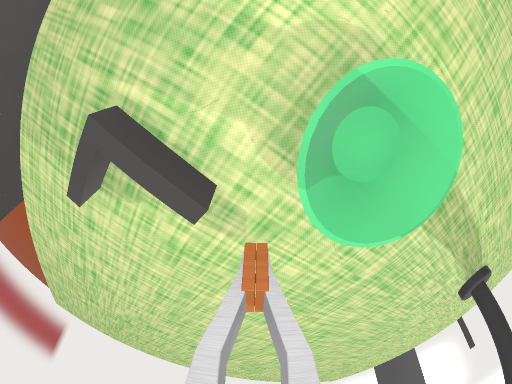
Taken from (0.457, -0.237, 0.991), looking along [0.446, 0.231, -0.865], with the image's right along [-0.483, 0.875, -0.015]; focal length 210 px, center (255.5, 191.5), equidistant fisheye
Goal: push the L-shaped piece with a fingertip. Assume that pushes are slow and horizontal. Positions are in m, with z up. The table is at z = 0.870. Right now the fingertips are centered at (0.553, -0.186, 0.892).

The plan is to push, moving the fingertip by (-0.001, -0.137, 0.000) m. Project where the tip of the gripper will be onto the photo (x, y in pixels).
(80, 170)

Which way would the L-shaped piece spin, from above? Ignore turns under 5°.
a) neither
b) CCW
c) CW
c

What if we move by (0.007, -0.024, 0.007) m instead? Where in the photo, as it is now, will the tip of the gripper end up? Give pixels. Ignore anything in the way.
(218, 257)

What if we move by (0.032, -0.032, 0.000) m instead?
(198, 264)

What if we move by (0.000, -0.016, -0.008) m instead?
(235, 239)

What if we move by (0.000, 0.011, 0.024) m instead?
(270, 289)
